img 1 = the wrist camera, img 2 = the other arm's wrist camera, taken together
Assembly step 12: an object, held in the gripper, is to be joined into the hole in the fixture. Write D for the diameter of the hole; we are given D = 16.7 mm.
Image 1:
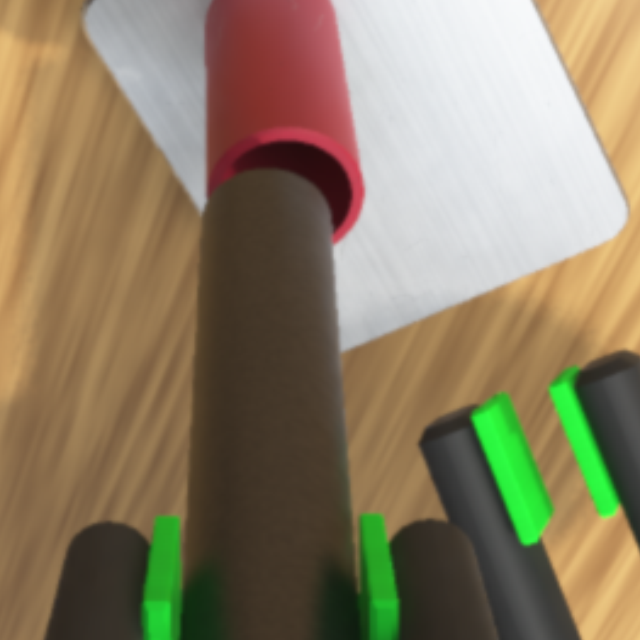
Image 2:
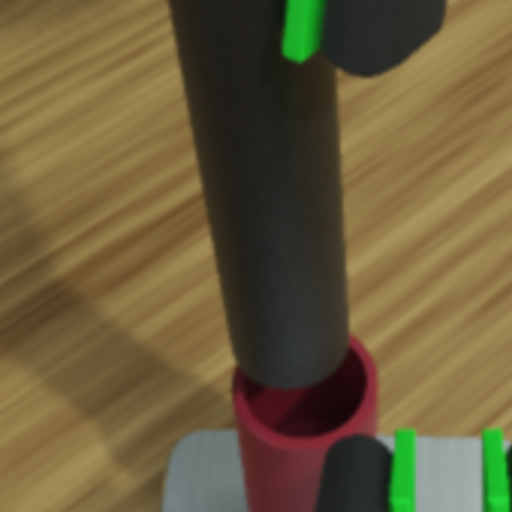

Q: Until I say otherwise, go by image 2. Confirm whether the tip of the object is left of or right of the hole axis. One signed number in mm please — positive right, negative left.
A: -1.5
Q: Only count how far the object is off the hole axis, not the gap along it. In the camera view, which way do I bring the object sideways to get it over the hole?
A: To the right
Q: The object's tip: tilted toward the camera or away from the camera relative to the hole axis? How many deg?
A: toward, 1°
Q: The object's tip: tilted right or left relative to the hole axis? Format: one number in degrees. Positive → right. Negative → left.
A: 1
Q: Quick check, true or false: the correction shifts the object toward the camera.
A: True
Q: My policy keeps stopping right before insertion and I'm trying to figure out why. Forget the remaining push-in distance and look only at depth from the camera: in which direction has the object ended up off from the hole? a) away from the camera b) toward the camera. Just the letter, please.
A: a
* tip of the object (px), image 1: [266, 223]
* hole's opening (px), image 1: [285, 197]
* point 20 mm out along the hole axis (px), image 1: [293, 292]
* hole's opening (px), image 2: [305, 382]
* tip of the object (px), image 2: [290, 336]
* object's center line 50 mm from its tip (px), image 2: [259, 70]
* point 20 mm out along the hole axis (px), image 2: [300, 300]
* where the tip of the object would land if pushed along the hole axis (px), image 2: [292, 366]
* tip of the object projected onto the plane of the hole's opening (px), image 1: [263, 189]
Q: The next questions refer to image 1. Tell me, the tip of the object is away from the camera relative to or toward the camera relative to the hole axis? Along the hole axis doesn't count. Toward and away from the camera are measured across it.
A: toward
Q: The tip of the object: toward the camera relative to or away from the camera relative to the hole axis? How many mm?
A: toward, 1.4 mm
